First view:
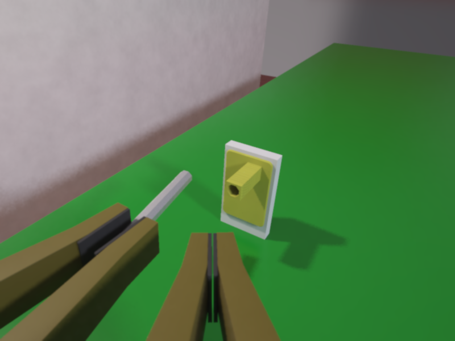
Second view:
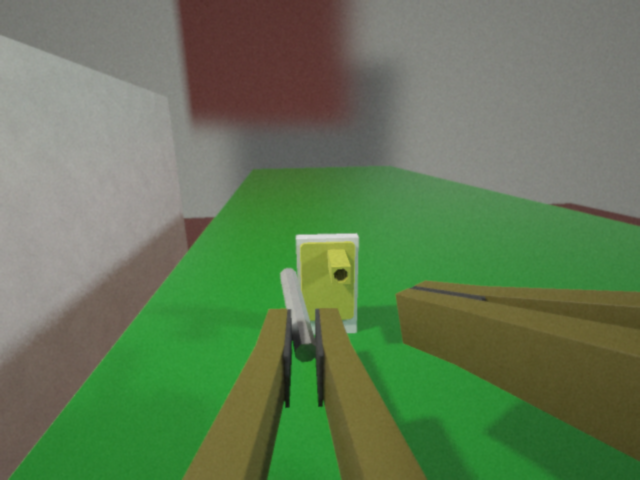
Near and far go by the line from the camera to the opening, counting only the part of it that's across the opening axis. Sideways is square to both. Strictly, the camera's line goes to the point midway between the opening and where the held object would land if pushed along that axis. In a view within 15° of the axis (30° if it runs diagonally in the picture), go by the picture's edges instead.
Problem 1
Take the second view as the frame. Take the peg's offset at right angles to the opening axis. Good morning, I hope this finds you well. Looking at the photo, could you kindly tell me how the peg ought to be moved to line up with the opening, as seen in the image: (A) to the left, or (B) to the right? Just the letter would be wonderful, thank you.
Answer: B
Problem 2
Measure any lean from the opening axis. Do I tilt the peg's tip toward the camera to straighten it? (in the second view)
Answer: No.
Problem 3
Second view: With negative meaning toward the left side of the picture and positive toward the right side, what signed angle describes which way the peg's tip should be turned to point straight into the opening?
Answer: +8°
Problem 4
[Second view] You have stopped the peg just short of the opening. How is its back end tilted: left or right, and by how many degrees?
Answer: Right, 8°
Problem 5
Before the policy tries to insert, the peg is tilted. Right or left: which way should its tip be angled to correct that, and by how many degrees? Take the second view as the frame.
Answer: Right, 8 degrees
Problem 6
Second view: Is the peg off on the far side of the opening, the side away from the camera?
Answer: No
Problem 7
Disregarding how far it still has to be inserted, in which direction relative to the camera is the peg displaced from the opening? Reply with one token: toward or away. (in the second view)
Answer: toward
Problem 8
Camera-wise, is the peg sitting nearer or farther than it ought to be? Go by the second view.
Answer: nearer
